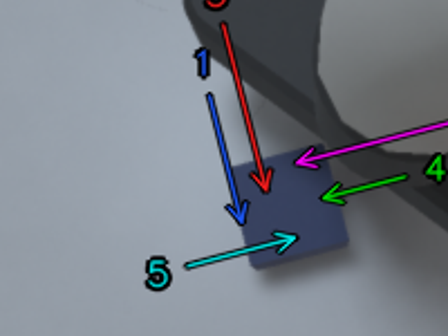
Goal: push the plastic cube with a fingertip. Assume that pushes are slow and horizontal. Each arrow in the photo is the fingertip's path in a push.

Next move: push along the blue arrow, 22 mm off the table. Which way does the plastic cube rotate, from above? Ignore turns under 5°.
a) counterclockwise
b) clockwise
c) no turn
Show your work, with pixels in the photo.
The push goes from (209, 95) to (241, 222).
In the photo, it goes mostly down.
The center of mass is at (289, 209).
The push's line passes left of the center of mass.
Pushing down, left of the center of mass, turns it counterclockwise.
Answer: a
